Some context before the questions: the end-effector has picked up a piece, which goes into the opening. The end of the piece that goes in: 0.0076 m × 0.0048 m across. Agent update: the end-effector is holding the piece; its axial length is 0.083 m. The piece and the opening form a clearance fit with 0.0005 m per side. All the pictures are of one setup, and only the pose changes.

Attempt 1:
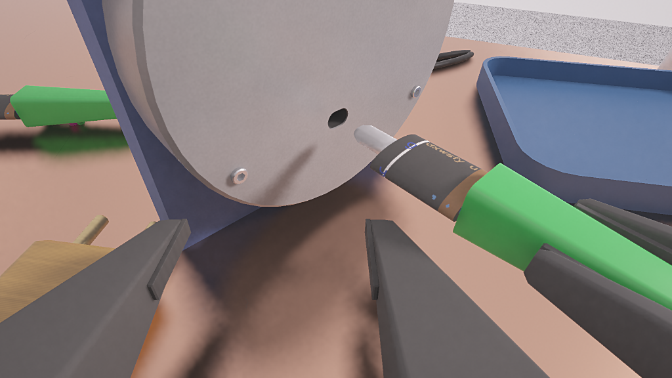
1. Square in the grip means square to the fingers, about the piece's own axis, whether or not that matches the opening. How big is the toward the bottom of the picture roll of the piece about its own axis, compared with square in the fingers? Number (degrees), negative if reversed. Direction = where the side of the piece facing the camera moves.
0.0
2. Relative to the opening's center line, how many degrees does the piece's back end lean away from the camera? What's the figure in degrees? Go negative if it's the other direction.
0.0
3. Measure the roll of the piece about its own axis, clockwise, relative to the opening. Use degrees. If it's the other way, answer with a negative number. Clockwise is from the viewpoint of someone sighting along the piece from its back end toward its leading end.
0.0
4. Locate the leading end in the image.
x=359, y=131
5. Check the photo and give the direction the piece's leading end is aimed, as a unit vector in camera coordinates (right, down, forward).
[-0.68, -0.50, 0.54]

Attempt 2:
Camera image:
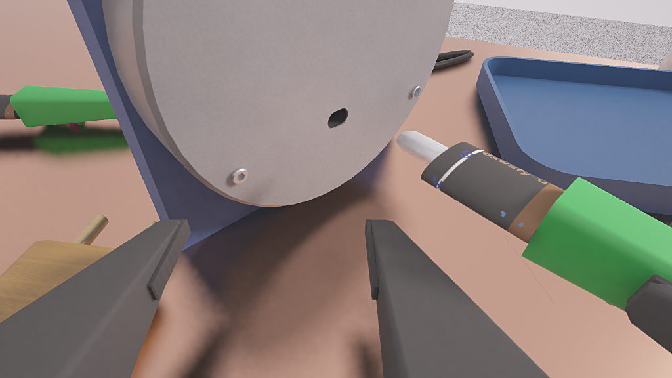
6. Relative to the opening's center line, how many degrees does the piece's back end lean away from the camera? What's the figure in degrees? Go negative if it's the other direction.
-0.7
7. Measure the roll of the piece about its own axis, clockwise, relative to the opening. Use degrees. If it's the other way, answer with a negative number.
2.8
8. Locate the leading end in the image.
x=402, y=136
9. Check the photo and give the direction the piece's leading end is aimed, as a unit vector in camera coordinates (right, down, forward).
[-0.67, -0.50, 0.55]

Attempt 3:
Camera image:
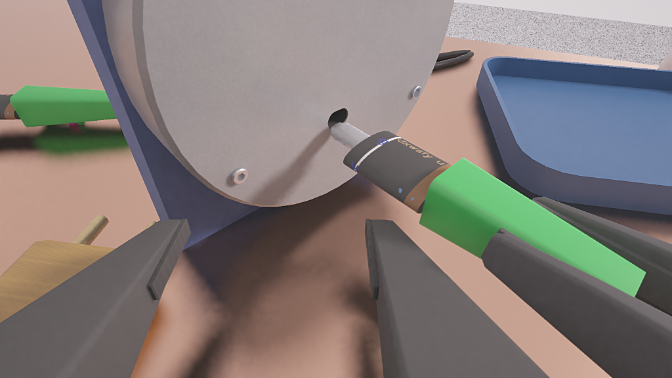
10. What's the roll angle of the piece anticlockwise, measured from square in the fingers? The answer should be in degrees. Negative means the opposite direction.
8.8
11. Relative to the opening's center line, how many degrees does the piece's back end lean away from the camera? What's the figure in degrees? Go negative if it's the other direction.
0.0
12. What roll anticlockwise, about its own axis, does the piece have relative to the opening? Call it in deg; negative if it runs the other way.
0.6
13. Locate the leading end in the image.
x=336, y=128
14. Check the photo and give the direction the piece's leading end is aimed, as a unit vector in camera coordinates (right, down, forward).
[-0.68, -0.50, 0.54]

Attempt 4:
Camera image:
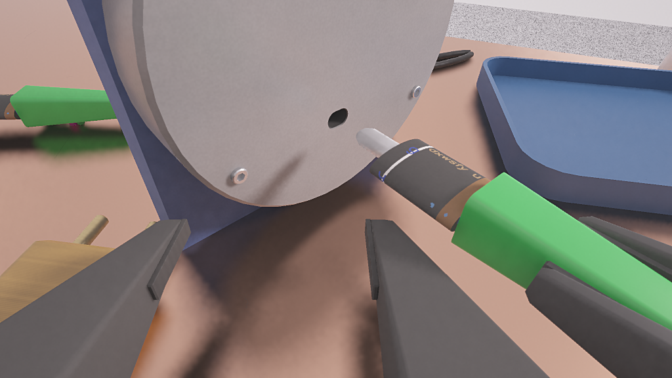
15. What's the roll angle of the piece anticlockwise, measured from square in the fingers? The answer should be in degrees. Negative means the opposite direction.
0.0
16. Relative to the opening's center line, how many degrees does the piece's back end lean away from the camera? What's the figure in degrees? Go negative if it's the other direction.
-2.7
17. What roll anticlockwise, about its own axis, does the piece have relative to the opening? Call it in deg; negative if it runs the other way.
0.0
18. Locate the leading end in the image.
x=362, y=133
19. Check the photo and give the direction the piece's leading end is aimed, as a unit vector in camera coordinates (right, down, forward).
[-0.63, -0.52, 0.57]

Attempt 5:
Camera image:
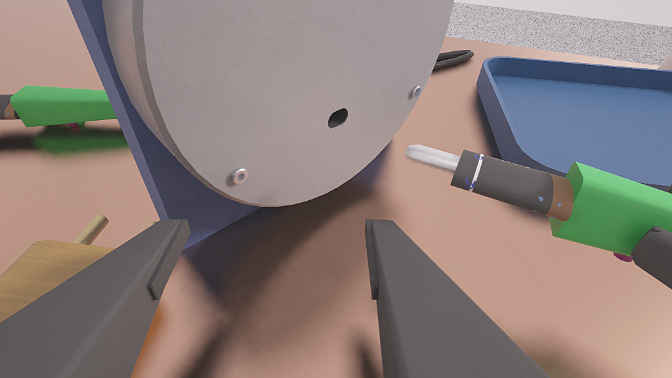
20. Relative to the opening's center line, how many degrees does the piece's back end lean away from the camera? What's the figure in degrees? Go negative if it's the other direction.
15.8
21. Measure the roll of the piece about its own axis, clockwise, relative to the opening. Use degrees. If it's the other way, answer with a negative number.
15.2
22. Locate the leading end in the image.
x=407, y=151
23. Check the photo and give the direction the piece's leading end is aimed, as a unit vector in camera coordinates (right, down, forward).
[-0.89, -0.32, 0.33]

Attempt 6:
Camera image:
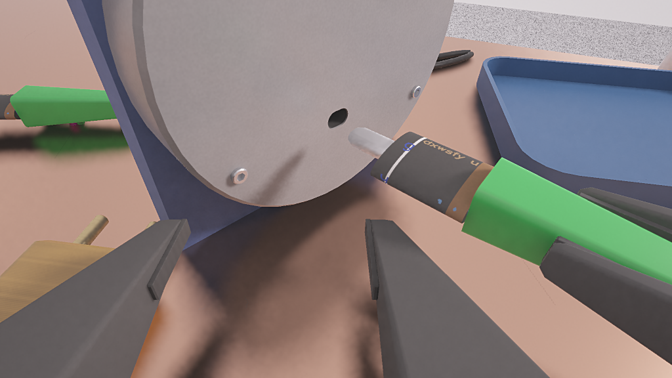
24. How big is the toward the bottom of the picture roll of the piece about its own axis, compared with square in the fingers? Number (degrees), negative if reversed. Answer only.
7.0
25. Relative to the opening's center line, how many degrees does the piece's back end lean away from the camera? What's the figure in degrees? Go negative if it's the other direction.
4.8
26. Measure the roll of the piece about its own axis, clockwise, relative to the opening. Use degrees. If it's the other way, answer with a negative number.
-7.0
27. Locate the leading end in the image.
x=353, y=134
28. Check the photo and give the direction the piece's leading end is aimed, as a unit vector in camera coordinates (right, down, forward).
[-0.76, -0.44, 0.48]

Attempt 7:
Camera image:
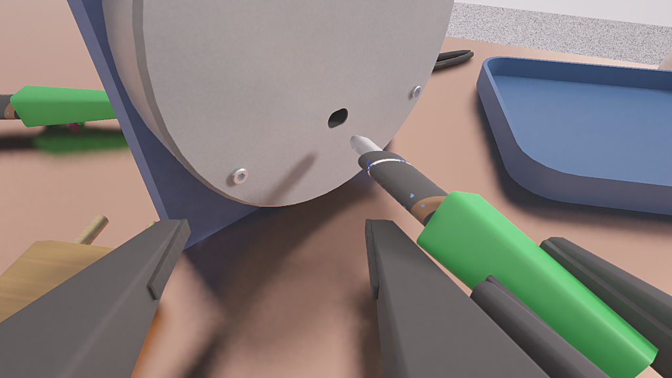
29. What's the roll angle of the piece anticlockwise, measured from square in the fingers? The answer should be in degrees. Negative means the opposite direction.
-29.0
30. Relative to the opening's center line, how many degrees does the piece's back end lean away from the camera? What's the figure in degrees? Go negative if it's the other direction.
-9.2
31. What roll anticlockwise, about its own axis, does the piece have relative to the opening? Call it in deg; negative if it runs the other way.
-29.0
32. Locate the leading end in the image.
x=356, y=140
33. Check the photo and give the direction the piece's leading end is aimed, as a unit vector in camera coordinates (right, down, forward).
[-0.52, -0.56, 0.64]

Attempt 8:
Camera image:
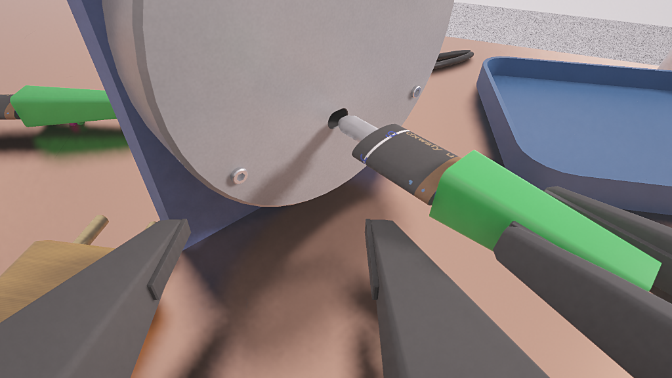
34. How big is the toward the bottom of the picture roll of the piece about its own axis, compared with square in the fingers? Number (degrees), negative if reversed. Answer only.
4.4
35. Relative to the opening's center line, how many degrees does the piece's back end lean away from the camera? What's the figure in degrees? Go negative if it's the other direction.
0.1
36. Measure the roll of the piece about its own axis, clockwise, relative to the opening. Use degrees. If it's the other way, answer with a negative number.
0.0
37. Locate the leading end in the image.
x=343, y=121
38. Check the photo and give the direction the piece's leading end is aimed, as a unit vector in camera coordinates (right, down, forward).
[-0.68, -0.50, 0.54]
